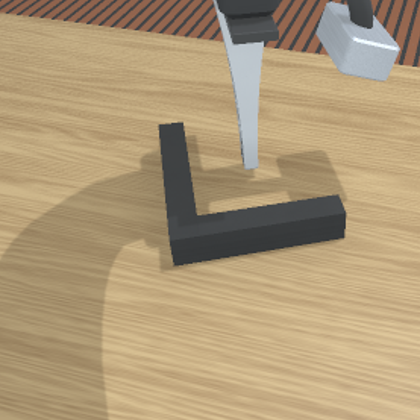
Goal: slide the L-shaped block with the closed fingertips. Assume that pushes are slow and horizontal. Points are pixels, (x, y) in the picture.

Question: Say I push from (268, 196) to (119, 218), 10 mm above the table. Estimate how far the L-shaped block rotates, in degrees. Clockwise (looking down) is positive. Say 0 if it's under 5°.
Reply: 0

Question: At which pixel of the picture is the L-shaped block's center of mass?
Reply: (217, 203)

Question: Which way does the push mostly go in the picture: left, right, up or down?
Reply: left
